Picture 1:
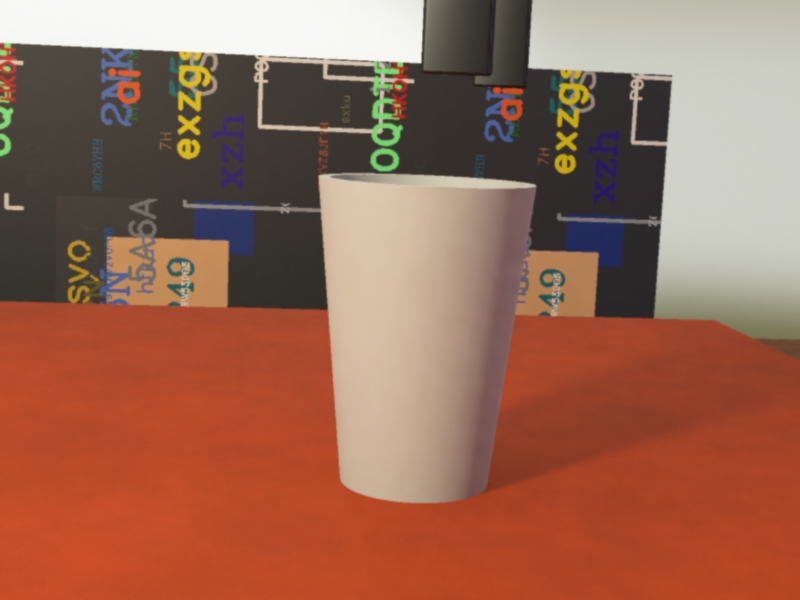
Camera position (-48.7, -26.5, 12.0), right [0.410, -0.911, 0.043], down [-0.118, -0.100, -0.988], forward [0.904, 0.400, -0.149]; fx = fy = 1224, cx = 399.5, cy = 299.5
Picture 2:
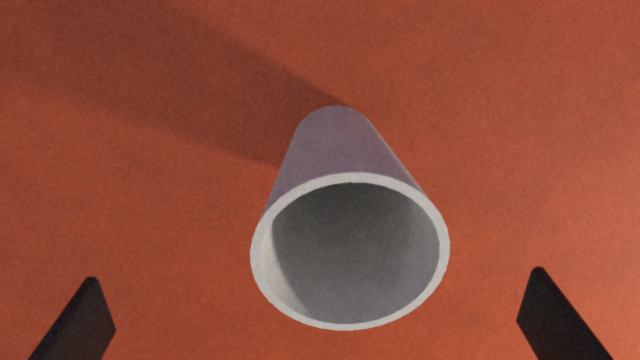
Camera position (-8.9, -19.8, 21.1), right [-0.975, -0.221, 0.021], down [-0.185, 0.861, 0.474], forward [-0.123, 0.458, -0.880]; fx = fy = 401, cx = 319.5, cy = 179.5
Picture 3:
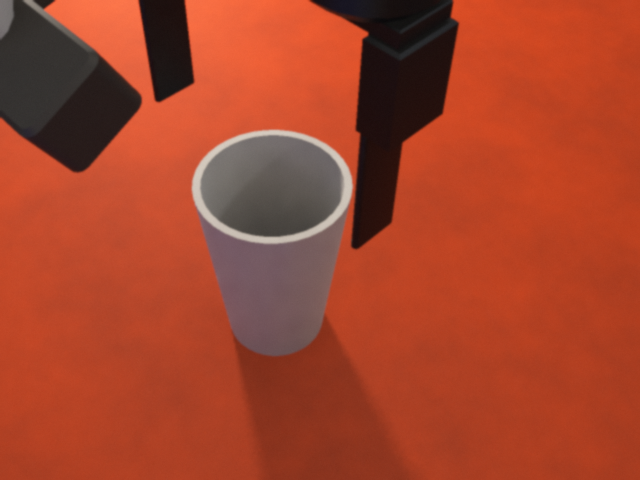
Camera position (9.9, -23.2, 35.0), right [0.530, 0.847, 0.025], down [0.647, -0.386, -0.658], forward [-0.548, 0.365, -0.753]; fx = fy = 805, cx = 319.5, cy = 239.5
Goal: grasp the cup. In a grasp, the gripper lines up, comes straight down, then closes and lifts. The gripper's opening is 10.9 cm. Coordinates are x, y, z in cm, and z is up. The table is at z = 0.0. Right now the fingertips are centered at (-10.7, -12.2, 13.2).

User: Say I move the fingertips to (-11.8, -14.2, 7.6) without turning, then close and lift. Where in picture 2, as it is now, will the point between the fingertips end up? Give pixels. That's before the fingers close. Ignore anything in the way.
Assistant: (356, 152)

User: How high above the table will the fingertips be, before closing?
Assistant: 7.6 cm

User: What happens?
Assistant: It slips out as the fingers close.
